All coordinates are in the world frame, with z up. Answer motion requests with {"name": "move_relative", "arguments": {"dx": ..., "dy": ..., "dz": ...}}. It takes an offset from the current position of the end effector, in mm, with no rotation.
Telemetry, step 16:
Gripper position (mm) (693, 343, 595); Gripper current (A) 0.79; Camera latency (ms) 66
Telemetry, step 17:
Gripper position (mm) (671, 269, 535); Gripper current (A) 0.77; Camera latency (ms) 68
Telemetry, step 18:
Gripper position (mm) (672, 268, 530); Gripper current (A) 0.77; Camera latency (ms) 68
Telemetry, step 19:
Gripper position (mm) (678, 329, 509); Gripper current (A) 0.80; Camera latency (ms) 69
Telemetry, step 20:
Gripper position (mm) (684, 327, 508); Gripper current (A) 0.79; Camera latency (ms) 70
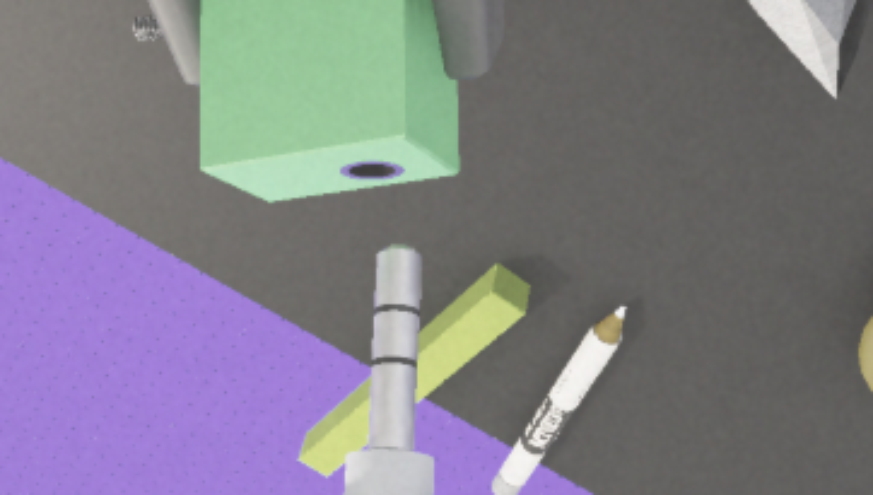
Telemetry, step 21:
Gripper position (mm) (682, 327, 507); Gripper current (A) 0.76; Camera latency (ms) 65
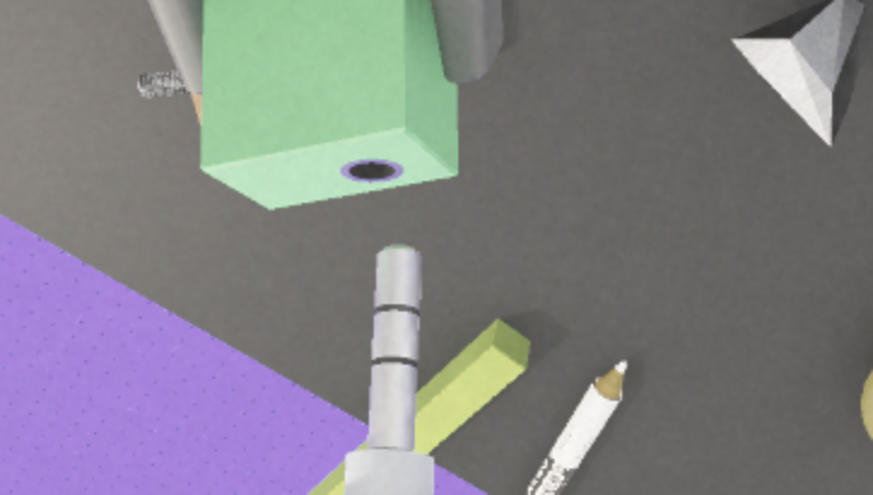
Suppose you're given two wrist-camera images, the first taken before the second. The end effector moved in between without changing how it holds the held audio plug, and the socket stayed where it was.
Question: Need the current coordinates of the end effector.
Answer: (682, 327, 507)
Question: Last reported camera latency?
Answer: 65 ms
